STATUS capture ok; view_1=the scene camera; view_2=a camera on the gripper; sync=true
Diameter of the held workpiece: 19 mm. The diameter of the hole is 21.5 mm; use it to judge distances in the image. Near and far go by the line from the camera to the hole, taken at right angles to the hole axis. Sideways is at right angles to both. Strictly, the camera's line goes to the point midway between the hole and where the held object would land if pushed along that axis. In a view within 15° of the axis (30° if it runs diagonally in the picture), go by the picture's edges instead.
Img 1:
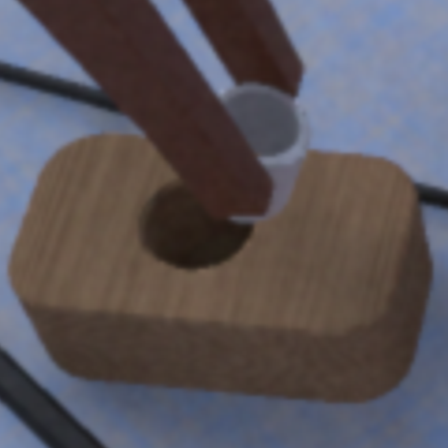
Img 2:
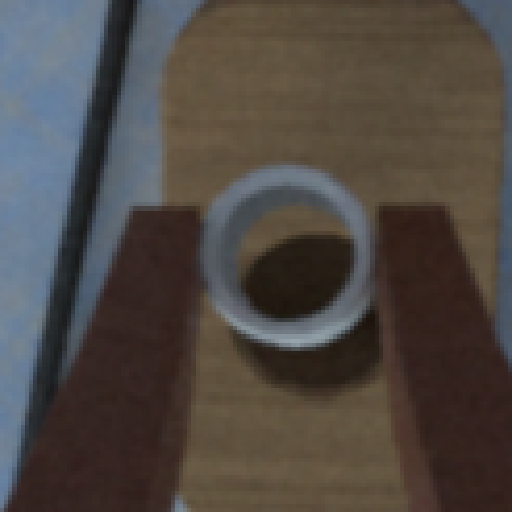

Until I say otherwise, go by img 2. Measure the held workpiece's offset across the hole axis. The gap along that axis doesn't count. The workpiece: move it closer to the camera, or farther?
Farther

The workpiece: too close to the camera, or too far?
Too close

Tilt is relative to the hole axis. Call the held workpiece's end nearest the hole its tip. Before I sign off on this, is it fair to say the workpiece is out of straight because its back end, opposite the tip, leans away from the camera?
No

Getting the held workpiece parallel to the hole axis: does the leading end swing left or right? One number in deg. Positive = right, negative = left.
-3.8

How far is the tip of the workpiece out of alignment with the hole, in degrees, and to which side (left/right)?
3.8 degrees, right
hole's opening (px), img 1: (198, 221)
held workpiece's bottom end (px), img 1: (241, 180)
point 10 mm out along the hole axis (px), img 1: (186, 190)
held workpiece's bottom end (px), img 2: (298, 266)
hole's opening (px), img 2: (319, 314)
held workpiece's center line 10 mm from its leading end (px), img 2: (291, 259)
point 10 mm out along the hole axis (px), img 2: (319, 342)
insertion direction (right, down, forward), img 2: [0.01, -0.25, 0.97]
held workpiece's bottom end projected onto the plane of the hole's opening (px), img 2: (299, 239)
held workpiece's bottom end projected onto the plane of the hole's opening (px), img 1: (253, 215)

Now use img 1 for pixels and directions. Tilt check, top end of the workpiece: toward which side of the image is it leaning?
Right

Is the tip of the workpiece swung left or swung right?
It's swung left.
